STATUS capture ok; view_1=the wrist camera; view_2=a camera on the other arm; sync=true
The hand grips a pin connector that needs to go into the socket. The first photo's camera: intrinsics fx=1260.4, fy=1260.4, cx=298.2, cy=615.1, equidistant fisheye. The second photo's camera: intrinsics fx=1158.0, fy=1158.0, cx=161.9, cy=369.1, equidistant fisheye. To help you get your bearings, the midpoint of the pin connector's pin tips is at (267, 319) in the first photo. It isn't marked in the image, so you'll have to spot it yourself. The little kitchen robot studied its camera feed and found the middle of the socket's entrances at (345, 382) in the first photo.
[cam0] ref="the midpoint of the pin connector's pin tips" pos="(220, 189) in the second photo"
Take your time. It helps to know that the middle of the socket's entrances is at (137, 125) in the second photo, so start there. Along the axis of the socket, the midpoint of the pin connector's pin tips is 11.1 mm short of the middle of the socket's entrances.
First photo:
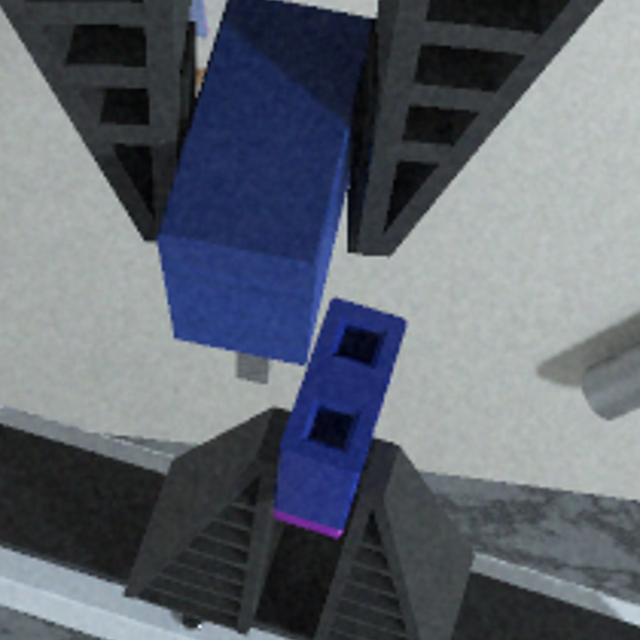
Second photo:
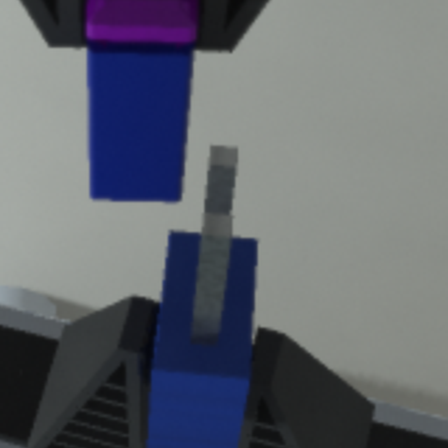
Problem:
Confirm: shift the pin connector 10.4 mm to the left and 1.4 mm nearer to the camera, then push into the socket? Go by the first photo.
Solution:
Not yet. That move goes the wrong way. Swing the pin connector's tail end 5.7° further from the camera, pivoting on its tip. Turn it 5.4° clockwise, as seen from its tail end. Shift the pin connector 10.4 mm to the right and 1.4 mm nearer to the camera. Then guide it straight in.
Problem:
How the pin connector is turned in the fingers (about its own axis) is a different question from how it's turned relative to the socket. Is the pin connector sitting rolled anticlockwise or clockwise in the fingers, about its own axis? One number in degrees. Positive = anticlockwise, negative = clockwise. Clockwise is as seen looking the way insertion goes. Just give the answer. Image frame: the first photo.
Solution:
-9.5
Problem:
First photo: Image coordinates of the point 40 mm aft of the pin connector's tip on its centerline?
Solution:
(270, 153)
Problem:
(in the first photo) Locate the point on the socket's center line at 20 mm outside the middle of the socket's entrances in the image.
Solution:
(362, 308)
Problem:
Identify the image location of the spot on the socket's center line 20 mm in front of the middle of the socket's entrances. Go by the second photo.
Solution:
(134, 227)
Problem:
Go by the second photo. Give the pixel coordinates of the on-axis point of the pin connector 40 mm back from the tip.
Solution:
(199, 374)
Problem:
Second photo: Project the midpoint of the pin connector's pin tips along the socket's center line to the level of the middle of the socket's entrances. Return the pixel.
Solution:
(228, 130)
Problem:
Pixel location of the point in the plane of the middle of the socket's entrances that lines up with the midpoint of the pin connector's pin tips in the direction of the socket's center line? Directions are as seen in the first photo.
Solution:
(264, 359)
